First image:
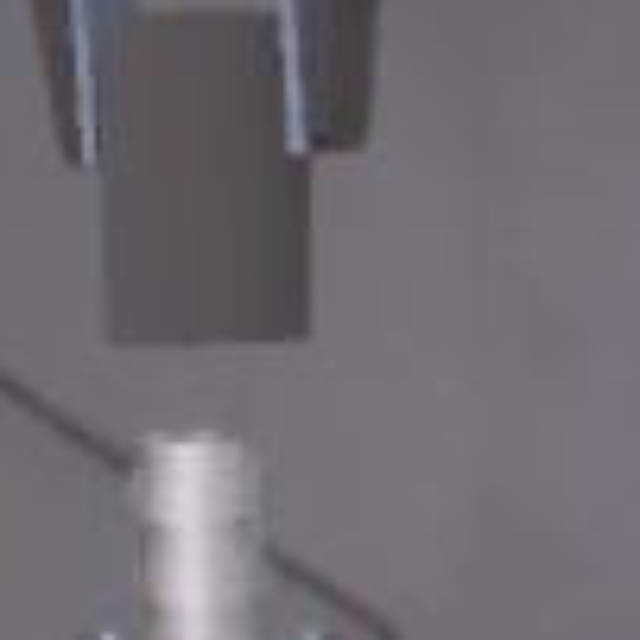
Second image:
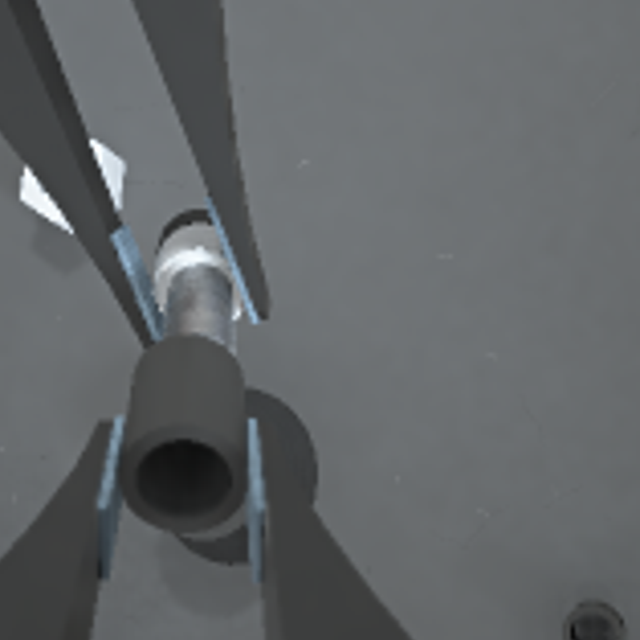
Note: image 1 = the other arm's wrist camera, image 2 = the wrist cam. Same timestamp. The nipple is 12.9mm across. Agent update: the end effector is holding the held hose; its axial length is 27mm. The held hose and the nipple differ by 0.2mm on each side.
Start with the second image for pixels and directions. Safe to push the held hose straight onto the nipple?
Not yet. Move the held hose 0.0017 m right. Then push it straight on.
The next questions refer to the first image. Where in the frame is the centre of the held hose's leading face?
(209, 340)
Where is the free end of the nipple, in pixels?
(196, 437)
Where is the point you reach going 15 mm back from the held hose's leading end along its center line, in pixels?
(205, 168)
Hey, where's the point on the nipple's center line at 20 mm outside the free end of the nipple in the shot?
(186, 211)
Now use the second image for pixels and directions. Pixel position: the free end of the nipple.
(198, 359)
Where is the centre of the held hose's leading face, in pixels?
(188, 383)
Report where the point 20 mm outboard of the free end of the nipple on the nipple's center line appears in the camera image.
(197, 418)
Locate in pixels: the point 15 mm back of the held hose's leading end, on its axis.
(185, 433)
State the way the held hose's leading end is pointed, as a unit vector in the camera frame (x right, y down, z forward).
[0.02, -0.44, 0.90]
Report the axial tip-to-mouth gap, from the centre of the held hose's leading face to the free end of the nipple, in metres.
0.0086
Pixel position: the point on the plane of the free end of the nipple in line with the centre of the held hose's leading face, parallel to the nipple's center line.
(189, 359)
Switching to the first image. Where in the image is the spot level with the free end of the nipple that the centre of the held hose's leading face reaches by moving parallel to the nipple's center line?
(213, 437)
